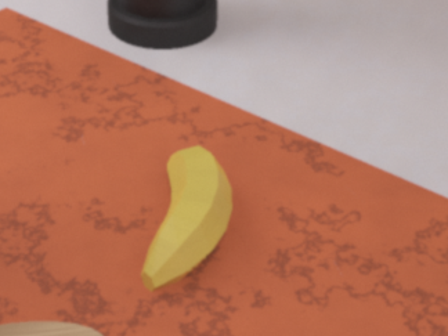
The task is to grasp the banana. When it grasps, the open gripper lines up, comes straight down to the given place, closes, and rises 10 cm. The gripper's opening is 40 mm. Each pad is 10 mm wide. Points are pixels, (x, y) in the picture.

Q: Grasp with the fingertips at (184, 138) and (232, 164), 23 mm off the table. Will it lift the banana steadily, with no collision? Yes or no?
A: No
